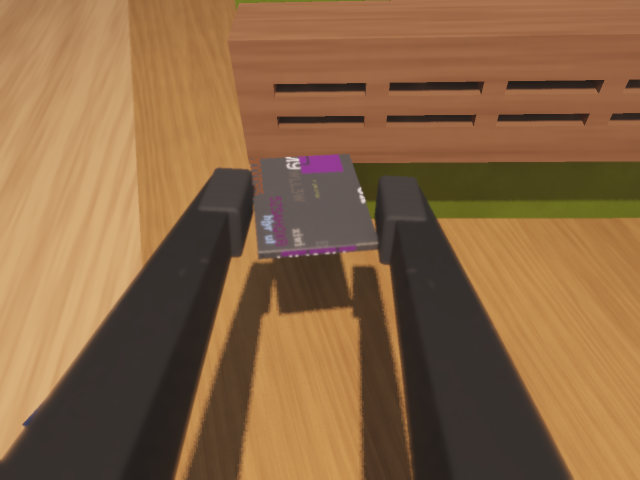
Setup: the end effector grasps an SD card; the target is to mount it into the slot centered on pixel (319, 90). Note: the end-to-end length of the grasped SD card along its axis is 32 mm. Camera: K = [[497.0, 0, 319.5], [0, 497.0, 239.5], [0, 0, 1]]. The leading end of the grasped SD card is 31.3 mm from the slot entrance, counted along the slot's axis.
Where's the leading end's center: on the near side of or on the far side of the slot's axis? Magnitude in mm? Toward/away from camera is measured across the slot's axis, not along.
0.1 mm to the near side

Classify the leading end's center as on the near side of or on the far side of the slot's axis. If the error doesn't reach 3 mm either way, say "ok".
ok

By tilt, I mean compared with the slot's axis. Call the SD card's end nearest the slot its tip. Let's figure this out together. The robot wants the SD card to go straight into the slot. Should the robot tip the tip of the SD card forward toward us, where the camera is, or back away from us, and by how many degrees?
Forward toward us, 6 degrees.

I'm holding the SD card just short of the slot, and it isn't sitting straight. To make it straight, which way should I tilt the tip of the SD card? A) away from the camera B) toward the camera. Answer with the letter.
B

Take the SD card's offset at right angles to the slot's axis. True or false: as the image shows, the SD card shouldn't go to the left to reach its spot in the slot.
True

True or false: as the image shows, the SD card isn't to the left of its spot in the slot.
False

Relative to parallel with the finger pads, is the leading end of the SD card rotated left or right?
Left

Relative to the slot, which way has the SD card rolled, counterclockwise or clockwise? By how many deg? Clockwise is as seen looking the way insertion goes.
4° clockwise

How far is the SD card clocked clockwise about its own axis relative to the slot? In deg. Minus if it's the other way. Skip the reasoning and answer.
4

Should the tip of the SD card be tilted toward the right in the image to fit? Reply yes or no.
yes

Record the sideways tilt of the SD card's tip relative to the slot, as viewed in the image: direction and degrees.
Left, 10°
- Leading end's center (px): (300, 159)
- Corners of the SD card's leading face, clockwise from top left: (250, 158), (349, 153), (348, 160), (250, 166)
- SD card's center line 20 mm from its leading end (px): (311, 212)
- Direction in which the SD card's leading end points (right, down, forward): [-0.15, -0.68, 0.72]
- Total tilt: 11°
